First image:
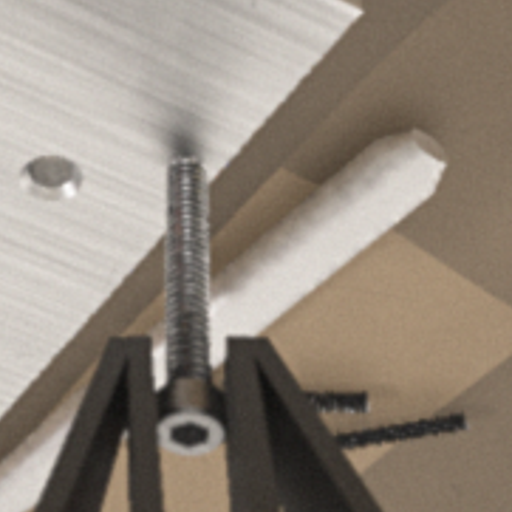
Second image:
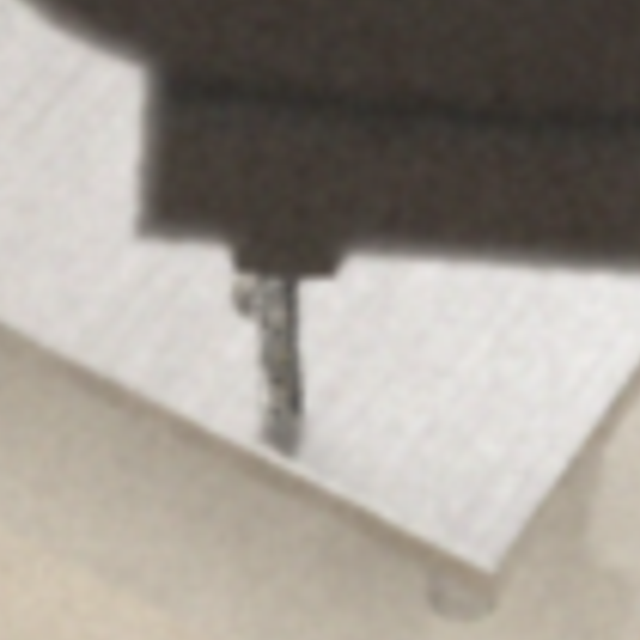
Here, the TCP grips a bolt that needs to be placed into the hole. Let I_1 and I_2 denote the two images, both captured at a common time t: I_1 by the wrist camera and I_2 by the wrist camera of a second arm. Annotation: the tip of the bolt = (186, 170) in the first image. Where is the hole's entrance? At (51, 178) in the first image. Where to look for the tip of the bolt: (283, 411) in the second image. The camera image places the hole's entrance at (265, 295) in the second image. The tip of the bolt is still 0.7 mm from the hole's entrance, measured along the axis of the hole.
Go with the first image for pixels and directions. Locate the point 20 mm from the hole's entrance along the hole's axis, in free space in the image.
(47, 403)
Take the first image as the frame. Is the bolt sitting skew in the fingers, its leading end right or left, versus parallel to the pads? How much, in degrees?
right, 3°
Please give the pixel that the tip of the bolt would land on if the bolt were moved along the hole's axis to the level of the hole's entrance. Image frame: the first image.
(186, 163)
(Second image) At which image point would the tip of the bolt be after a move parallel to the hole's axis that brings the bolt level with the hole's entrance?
(283, 418)
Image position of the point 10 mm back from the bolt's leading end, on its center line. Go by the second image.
(278, 309)
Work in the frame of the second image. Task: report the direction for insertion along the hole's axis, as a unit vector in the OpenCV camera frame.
[0.02, 0.52, 0.86]
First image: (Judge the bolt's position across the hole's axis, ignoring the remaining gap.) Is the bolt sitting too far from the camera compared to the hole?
No
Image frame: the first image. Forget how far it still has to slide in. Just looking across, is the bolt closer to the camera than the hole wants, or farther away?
closer
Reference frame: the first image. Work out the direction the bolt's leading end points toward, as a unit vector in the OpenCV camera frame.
[0.05, -0.61, 0.79]
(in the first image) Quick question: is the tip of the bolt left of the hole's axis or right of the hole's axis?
right
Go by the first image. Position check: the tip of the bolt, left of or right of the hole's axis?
right
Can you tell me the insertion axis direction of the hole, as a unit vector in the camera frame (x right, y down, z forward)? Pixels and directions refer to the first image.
[0.00, -0.62, 0.79]
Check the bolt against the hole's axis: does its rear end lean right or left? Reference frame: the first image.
left
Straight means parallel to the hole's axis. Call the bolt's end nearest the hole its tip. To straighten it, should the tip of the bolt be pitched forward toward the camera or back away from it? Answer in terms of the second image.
The tip should be pitched back away from the camera.
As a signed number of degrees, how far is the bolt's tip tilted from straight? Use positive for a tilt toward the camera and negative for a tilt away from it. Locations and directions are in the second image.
+3°
